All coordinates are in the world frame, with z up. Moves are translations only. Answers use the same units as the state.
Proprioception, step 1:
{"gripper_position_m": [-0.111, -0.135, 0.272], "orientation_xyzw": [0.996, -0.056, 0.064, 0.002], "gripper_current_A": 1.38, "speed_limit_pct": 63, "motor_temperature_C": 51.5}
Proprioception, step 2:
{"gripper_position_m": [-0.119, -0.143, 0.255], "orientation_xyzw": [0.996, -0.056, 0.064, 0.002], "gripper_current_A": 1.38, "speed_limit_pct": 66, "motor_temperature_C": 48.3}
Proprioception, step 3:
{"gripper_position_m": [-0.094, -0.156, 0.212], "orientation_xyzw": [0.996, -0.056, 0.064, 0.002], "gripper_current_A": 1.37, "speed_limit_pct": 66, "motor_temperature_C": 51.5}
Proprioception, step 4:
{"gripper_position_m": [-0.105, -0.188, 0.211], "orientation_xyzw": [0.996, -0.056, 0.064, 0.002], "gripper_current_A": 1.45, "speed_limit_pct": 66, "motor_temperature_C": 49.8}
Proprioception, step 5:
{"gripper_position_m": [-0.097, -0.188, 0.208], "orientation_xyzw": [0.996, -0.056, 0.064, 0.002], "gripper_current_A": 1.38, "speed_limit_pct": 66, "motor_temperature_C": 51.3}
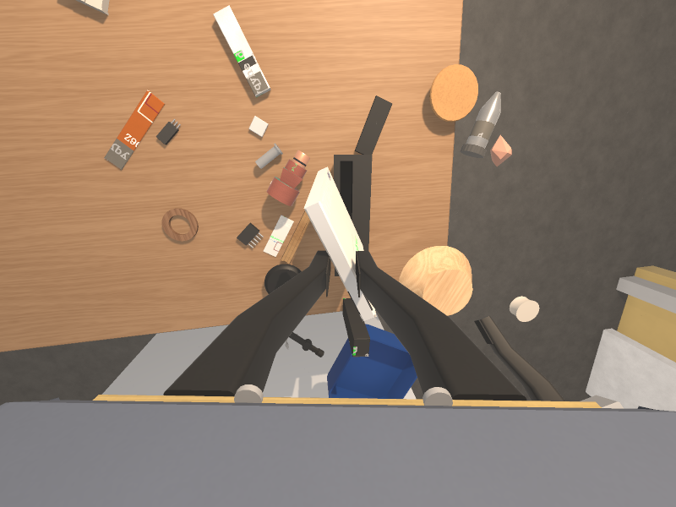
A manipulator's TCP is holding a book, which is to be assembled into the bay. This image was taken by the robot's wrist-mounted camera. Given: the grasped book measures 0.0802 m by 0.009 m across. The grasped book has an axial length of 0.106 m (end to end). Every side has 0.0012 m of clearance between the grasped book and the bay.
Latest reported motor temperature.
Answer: 51.3 C
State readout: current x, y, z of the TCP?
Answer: [-0.097, -0.188, 0.208]
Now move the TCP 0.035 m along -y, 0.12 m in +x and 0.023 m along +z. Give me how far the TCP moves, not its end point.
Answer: [0.120, -0.035, 0.023]
